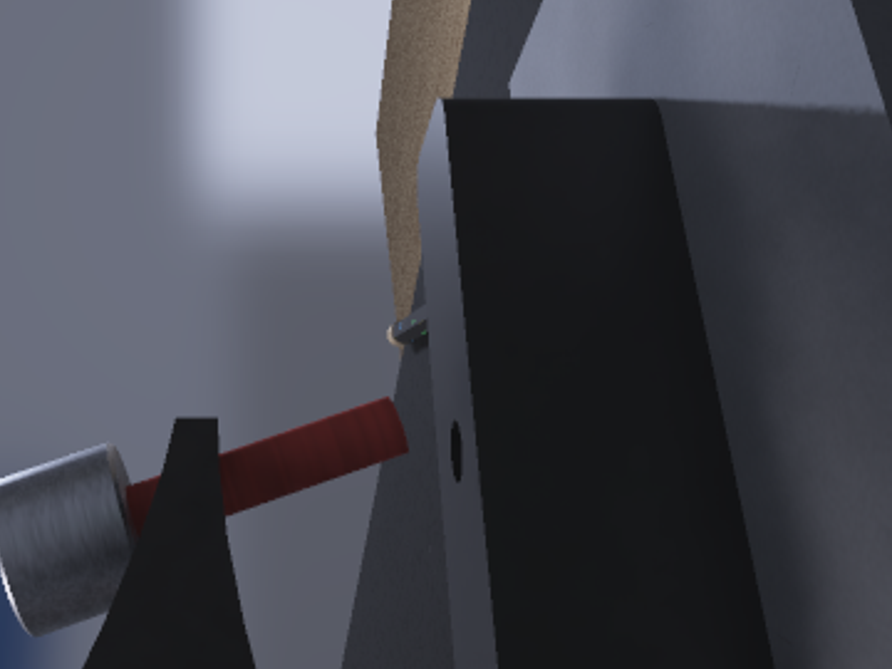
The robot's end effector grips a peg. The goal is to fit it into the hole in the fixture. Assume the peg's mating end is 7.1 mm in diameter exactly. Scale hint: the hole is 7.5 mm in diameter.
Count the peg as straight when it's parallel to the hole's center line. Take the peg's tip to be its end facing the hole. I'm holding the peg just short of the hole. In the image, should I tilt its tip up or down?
Down
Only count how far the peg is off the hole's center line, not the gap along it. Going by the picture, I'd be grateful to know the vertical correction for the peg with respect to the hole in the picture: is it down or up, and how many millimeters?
Down, 3.2 mm
